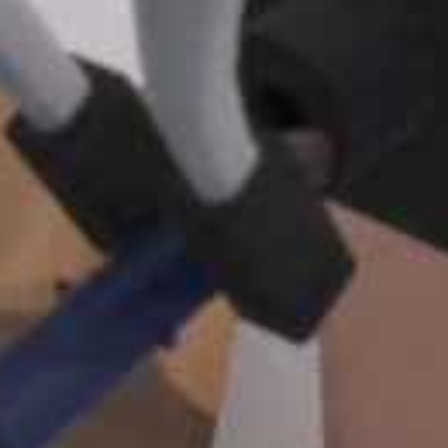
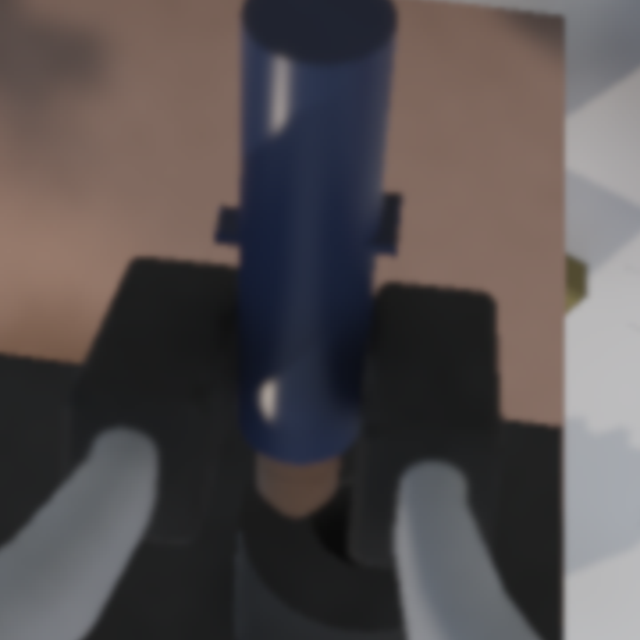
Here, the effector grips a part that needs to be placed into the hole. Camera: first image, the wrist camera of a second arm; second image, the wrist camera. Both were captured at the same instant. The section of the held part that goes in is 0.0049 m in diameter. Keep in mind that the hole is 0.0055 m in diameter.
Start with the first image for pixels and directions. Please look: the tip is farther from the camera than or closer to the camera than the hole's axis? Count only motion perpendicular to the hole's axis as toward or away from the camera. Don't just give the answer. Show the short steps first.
The first image: tip at [317, 144], hole at [279, 117]
The second image: tip at [295, 498], hole at [360, 521]
Let g be the gap along the axis, d the offset away from the first image's camera, and s the offset downward in the first image
s ≈ 3.5 mm
In the first image it looks -1.2 mm out along the axis: 0.79 g + 0.62 d - 0.01 s = -1.2
In the second image it looks -4.1 mm across the axis (right is positive): 0.65 d - 0.76 s = -4.1
Solving: g = 0.3 mm, d = -2.2 mm
Answer: Closer
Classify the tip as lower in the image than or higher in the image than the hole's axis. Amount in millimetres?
3.5 mm lower
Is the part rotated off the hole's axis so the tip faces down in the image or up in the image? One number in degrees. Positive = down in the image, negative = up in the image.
-3
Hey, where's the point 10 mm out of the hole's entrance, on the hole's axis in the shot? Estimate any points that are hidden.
[192, 178]
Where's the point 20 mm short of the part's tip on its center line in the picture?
[148, 290]
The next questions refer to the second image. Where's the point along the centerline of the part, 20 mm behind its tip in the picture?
[306, 272]
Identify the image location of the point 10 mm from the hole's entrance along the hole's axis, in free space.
[377, 423]
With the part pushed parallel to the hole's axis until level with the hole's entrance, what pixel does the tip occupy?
[295, 500]
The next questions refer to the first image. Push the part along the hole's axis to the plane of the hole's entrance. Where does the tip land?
[319, 143]
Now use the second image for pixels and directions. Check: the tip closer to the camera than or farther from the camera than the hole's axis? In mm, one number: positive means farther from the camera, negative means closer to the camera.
0.7
